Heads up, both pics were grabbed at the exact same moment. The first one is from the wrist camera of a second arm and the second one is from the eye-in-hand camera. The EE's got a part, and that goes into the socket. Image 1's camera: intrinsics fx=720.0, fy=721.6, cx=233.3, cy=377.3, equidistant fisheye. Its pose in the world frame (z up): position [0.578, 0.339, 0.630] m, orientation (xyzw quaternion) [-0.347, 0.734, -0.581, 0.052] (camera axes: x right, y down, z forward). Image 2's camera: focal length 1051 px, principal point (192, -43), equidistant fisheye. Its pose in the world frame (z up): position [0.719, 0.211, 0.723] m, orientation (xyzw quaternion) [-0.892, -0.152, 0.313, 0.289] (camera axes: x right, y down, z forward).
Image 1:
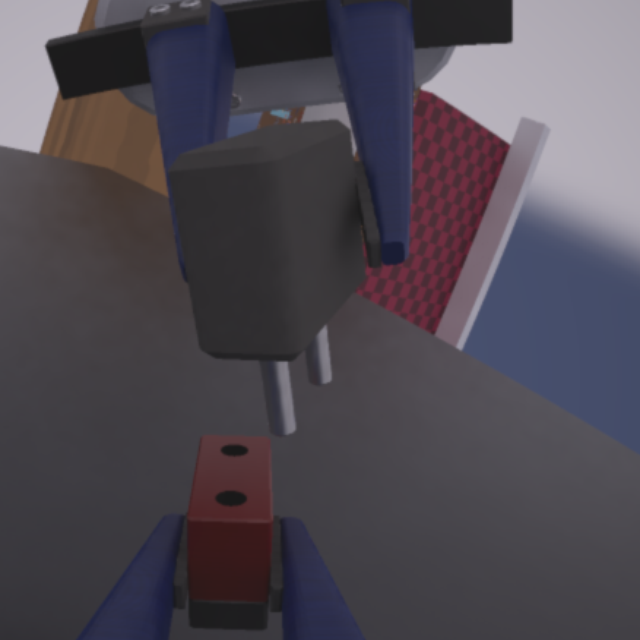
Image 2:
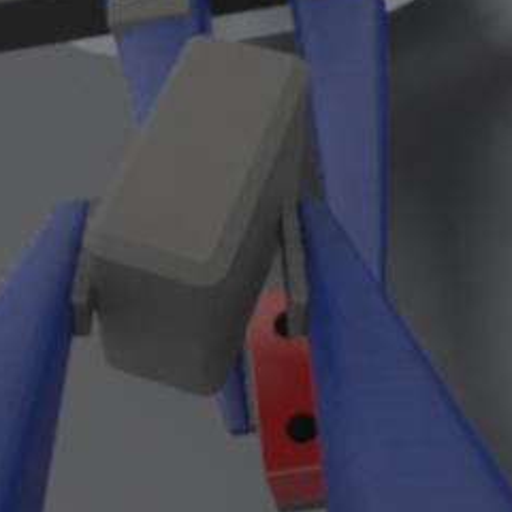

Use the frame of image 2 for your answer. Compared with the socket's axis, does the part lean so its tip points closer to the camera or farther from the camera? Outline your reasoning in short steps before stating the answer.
If it were straight, the part would be seen about 27° from end-on
It's seen about 30° from end-on
Its rear end leans 30 - 27 = 3° farther from the camera, so its tip points closer to the camera
Answer: Closer
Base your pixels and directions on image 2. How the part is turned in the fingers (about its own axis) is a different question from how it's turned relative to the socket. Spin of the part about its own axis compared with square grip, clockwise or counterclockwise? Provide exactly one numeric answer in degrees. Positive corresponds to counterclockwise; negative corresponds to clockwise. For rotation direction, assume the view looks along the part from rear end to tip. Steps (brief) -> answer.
Across its tip, its midline runs from (193, 330) to (219, 338)
Square in the fingers, that would run from (192, 334) to (220, 334)
So it's rolled about 19° clockwise
Answer: -19
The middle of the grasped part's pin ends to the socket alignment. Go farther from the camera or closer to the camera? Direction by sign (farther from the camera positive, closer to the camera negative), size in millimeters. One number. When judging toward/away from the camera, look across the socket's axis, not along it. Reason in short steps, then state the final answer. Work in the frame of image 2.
Image 2: tip at (206, 334), socket at (295, 374)
Image 1: tip at (303, 405), socket at (232, 472)
Let g be the gap along the axis, d the offset away from image 2's camera, and s the offset to the right in image 2
s ≈ -11.4 mm
In image 2 it looks 9.2 mm out along the axis: 0.4 g + 0.91 d + 0.07 s = 9.2
In image 1 it looks 11.8 mm out along the axis: 0.88 g - 0.46 d - 0.07 s = 11.8
Solving: g = 14.8 mm, d = 4.5 mm
Answer: -4.5
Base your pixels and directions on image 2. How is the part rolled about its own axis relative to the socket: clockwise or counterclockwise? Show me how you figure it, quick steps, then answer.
Across its tip, its midline runs from (193, 330) to (219, 338)
Matched to the socket, that would run from (192, 335) to (220, 333)
So it's rolled about 23° clockwise
Answer: Clockwise
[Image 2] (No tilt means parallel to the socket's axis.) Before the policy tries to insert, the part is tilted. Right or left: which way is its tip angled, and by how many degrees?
Left, 10 degrees
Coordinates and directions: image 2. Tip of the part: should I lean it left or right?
Right.
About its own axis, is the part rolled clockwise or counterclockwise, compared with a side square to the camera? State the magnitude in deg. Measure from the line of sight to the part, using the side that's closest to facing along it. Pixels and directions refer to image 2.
20 deg clockwise
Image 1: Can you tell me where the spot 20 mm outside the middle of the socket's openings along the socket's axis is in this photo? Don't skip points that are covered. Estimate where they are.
(234, 370)
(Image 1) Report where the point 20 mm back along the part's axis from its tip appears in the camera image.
(289, 295)
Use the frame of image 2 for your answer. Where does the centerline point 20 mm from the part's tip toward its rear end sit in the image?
(205, 262)
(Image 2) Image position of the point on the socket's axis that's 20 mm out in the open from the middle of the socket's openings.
(282, 322)
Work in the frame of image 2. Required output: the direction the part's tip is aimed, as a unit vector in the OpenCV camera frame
[0.02, 0.77, 0.63]
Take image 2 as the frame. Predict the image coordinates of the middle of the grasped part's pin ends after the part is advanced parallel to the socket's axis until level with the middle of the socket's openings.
(221, 372)
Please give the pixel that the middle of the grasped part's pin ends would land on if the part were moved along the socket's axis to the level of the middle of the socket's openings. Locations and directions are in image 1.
(298, 480)
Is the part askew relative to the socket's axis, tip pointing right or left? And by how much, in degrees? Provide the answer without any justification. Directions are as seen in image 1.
9 deg right
